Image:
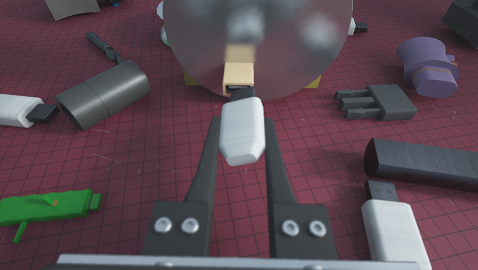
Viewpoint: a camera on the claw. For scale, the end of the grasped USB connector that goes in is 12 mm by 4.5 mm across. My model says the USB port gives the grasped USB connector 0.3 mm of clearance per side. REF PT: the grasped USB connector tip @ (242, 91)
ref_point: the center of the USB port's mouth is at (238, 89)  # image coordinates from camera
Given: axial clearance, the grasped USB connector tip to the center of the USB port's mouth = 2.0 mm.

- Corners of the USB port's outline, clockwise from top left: (225, 85), (250, 85), (250, 93), (226, 92)
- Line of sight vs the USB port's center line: 38°
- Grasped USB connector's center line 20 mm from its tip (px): (242, 119)

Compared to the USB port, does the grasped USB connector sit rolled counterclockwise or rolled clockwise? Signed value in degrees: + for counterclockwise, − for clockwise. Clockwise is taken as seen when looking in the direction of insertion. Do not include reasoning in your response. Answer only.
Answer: 19

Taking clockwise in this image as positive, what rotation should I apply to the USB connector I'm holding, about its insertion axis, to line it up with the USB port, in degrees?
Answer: +19°

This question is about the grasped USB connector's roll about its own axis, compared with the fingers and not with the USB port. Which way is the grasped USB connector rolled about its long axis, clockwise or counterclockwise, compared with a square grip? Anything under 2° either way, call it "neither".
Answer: Counterclockwise
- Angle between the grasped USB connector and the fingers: 0°

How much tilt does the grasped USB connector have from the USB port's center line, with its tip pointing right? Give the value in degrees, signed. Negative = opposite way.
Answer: 0
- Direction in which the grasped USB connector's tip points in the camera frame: [0.02, -0.74, 0.67]
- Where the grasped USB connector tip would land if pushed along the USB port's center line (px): (243, 89)

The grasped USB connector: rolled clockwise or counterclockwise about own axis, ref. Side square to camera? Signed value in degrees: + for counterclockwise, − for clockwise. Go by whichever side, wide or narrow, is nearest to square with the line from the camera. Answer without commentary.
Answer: 19
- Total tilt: 0°
